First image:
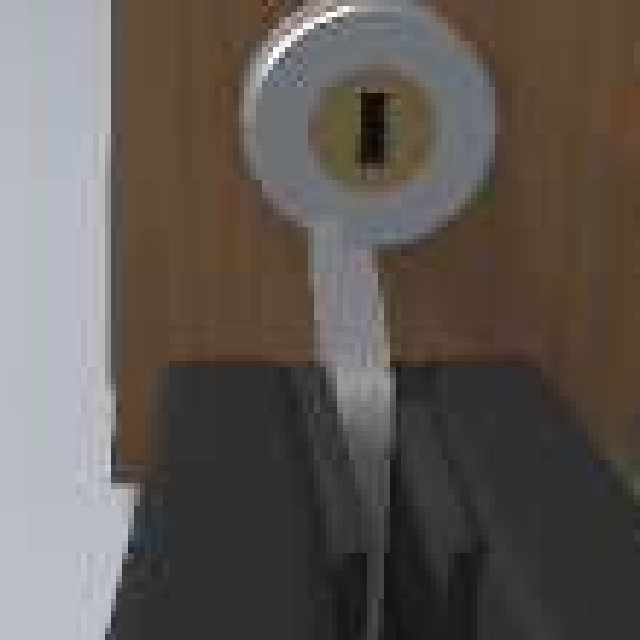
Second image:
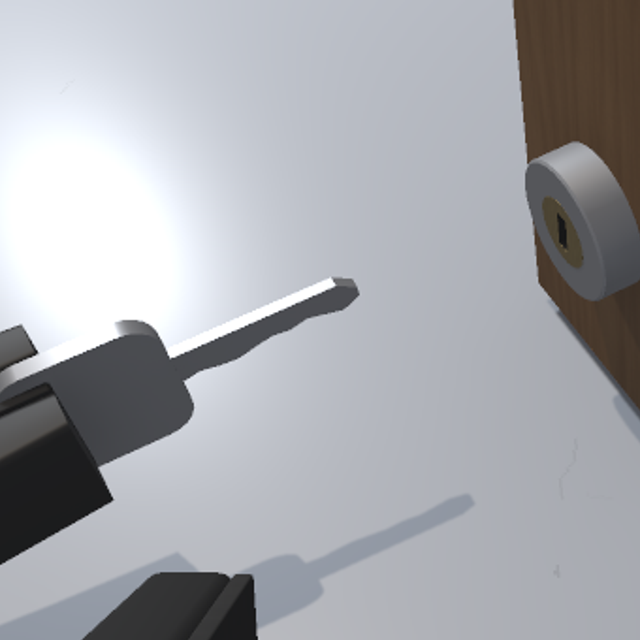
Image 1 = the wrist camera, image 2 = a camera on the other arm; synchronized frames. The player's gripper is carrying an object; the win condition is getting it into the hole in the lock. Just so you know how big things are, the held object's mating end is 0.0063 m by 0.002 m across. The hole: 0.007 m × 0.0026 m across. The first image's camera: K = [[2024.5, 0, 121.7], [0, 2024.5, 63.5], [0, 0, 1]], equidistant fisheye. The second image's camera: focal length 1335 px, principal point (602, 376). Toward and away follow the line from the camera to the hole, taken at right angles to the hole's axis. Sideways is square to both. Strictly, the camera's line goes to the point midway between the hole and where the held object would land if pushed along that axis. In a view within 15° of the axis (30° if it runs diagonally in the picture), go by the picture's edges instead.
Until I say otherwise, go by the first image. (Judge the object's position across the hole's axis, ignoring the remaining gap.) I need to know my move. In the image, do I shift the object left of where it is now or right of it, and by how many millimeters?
Right of it, 7.4 mm

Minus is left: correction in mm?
7.4 mm

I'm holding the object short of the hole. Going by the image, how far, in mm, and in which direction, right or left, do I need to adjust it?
7.4 mm, right

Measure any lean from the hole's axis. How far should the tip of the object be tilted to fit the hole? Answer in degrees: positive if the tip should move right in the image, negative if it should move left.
-3.9°

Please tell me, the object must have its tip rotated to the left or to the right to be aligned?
To the left.
